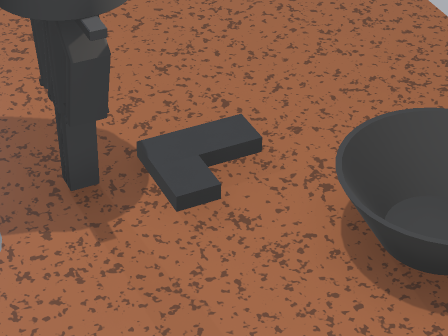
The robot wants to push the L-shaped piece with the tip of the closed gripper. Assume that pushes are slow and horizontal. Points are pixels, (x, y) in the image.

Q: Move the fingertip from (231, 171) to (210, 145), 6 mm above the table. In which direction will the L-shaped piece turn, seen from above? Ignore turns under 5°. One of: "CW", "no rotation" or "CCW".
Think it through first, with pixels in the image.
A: In the image, it goes mostly up.
The center of mass is at (196, 157).
The push's line passes right of the center of mass.
Pushing up, right of the center of mass, turns it counterclockwise.
Answer: CCW
